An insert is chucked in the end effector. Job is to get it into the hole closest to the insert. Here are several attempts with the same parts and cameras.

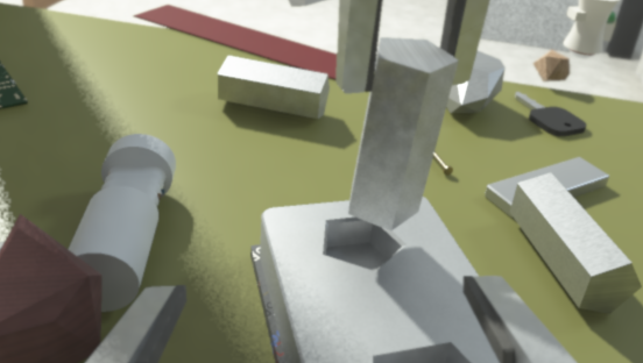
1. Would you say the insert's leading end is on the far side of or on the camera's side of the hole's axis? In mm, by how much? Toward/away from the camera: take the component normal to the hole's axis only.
far side, 2.8 mm
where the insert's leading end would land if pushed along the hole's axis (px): (375, 236)
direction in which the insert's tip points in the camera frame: [-0.15, 0.85, 0.50]

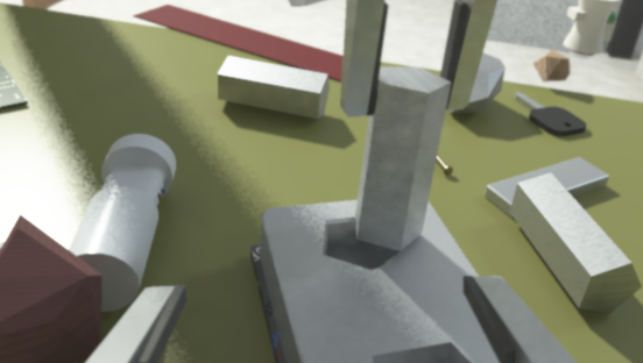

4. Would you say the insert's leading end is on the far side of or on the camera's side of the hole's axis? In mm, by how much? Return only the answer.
far side, 5.6 mm
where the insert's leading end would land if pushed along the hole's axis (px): (385, 232)
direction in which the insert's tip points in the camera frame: [-0.11, 0.91, 0.39]

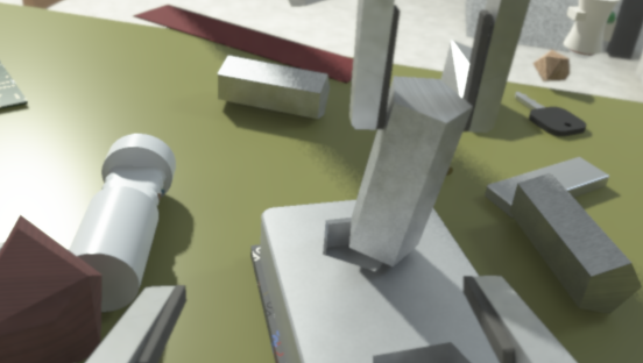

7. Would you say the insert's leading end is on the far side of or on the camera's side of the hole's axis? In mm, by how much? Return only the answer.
camera's side, 1.9 mm
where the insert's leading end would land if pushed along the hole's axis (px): (379, 247)
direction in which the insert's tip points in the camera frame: [-0.22, 0.82, 0.54]

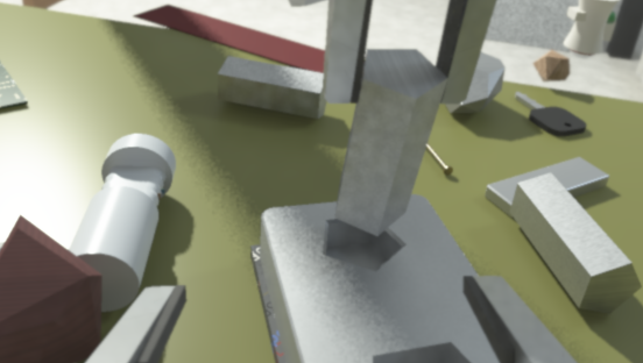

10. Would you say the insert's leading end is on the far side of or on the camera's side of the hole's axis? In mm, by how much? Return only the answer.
far side, 2.2 mm
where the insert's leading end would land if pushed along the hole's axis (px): (363, 235)
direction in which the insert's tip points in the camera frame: [-0.15, 0.76, 0.63]

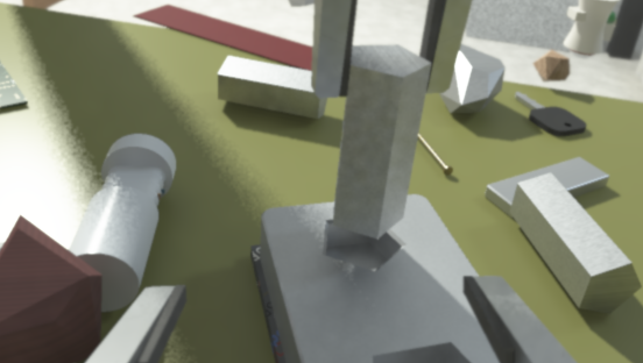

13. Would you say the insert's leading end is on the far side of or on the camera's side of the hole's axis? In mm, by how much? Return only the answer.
0.0 mm
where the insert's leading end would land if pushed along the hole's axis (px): (361, 240)
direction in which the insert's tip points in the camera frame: [-0.10, 0.87, 0.47]

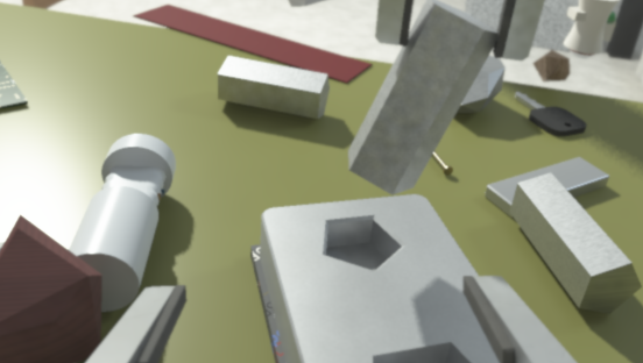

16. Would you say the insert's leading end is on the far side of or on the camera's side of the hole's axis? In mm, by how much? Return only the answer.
far side, 1.0 mm
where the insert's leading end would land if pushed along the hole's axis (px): (367, 239)
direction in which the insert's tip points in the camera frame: [-0.43, 0.85, 0.32]

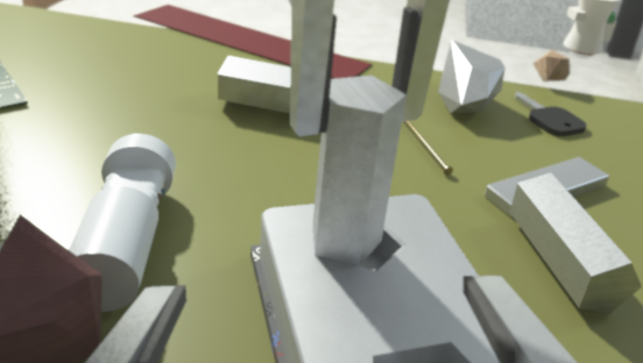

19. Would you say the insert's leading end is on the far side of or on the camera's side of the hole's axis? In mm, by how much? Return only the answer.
camera's side, 1.5 mm
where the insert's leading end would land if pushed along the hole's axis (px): (344, 240)
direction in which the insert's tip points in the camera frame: [-0.10, 0.87, 0.48]

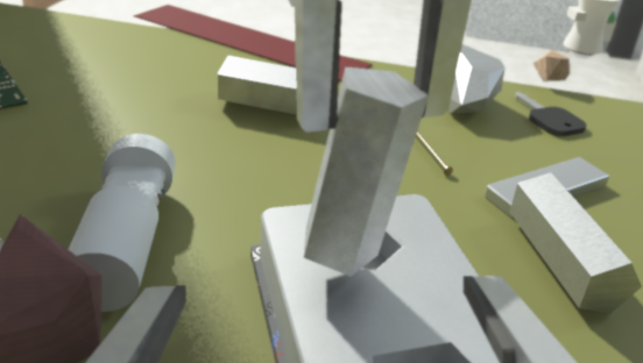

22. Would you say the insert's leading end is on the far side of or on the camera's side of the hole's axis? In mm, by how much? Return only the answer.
camera's side, 15.3 mm
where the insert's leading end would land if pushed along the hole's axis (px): (334, 270)
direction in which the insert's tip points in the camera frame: [-0.23, 0.87, 0.43]
